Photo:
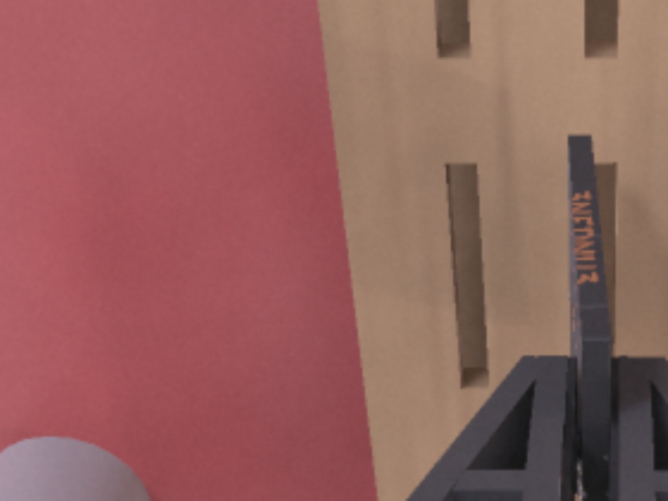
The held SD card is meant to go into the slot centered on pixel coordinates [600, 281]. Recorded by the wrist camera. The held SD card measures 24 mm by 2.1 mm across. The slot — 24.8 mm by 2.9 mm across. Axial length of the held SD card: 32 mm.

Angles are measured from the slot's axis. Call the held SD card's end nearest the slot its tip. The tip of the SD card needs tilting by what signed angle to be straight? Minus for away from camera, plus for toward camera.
-1.5°
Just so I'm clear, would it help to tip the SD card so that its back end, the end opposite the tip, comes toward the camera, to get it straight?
Yes
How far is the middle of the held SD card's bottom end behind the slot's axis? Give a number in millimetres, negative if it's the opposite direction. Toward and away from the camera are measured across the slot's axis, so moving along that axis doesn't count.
-5.0
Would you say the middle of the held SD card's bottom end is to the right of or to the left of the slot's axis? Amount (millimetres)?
Left, 1.9 mm
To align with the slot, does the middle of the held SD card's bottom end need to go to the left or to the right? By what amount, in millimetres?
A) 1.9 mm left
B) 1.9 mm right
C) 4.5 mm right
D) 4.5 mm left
B
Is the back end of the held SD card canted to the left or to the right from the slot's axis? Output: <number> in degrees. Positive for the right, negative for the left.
2.0
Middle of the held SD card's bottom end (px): [580, 253]
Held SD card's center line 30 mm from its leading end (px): [595, 455]
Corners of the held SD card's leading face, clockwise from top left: [567, 134], [591, 133], [591, 360], [570, 360]
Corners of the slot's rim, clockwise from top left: [585, 162], [616, 162], [614, 387], [585, 387]
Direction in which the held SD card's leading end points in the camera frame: [-0.05, -0.64, 0.77]
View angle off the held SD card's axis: 30.6 degrees
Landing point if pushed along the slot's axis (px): [580, 235]
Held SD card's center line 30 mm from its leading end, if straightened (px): [581, 447]
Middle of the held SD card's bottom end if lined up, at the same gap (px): [601, 299]
